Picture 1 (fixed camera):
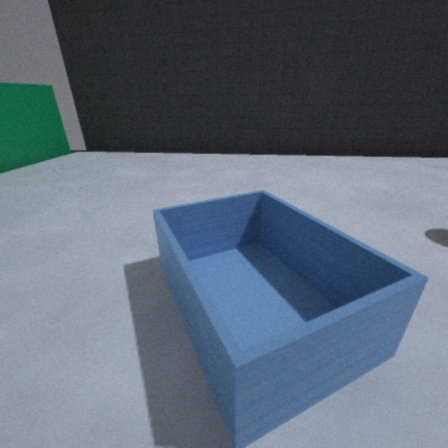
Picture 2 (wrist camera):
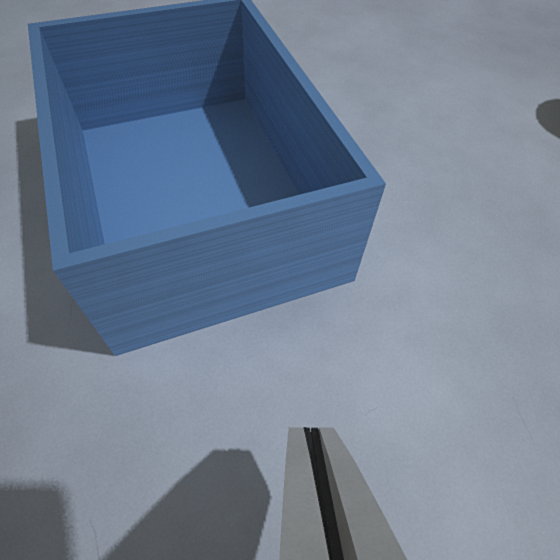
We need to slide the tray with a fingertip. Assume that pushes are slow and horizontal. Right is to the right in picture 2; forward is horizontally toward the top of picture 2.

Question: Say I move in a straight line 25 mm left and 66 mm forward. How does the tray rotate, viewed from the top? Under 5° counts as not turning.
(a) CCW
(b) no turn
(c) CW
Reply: b

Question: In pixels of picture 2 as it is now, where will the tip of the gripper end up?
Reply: (222, 235)

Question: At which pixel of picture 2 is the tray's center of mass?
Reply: (192, 163)
